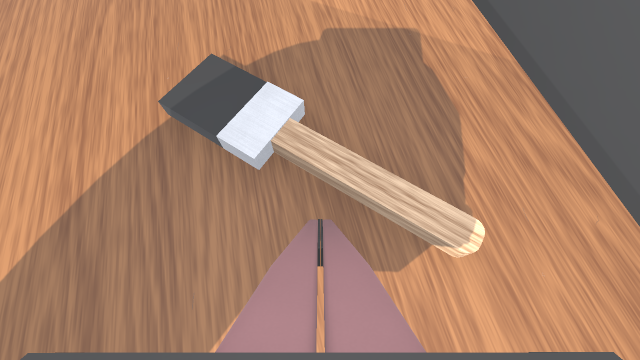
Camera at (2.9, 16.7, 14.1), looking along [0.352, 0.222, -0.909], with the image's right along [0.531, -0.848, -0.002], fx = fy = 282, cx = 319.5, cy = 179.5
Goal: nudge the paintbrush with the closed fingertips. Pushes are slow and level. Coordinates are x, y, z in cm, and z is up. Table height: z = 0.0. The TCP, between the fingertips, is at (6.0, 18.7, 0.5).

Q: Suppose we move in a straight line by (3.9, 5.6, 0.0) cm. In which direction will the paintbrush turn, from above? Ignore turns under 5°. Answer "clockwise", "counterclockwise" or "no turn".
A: no turn
